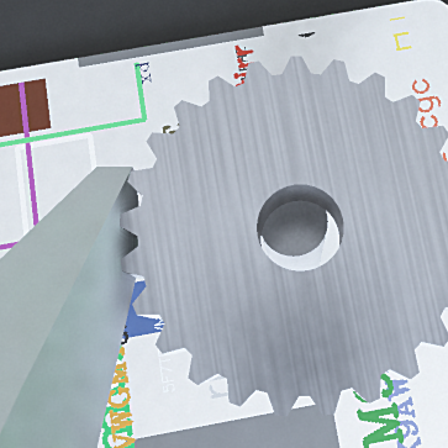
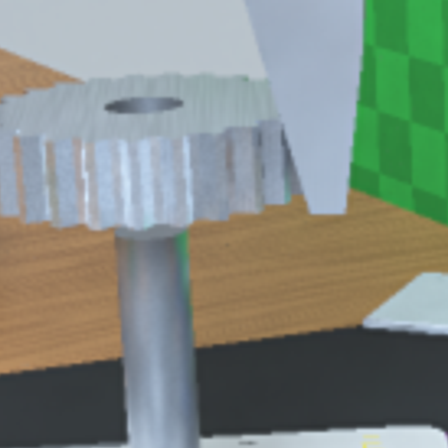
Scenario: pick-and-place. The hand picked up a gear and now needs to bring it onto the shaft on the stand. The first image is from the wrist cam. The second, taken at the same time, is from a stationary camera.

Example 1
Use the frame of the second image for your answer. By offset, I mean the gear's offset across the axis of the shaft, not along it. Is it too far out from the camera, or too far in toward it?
Too far in toward the camera, 4.8 mm.

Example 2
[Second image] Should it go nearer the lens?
No

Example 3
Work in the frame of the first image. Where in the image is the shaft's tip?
(293, 221)

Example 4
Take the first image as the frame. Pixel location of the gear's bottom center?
(300, 239)

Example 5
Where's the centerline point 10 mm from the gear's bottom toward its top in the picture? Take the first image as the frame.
(300, 231)

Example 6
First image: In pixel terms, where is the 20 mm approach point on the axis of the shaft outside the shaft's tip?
(292, 203)

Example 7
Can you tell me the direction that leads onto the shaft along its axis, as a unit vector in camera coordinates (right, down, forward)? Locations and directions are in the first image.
[0.00, 0.24, 0.97]

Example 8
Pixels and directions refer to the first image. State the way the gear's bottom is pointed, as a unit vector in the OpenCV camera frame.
[0.00, 0.24, 0.97]

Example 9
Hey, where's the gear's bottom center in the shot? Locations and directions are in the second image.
(149, 187)

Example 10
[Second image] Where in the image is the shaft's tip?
(150, 229)

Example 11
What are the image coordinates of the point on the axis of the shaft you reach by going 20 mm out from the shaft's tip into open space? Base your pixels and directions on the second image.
(143, 122)

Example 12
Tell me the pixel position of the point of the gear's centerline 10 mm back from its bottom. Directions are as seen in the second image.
(145, 132)

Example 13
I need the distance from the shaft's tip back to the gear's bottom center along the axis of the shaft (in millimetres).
9.2 mm

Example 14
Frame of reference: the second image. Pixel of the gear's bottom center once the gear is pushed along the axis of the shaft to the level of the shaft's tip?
(152, 236)

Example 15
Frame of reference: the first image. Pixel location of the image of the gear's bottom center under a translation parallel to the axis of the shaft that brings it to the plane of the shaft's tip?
(300, 245)
